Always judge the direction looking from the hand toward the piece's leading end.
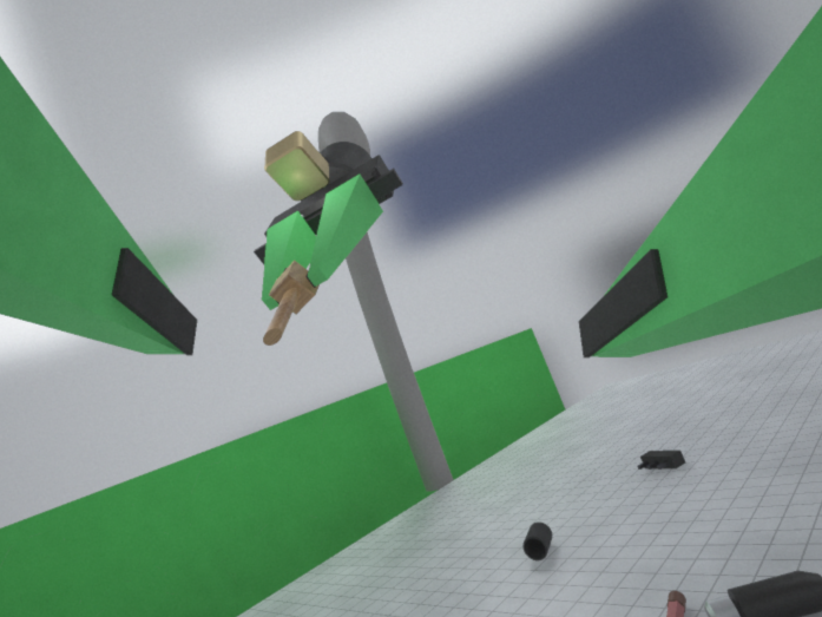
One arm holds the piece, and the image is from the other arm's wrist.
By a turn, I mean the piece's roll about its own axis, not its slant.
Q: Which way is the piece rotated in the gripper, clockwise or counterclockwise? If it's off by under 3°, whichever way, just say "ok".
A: clockwise
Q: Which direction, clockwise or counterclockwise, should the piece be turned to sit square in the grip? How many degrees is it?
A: counterclockwise, 18°
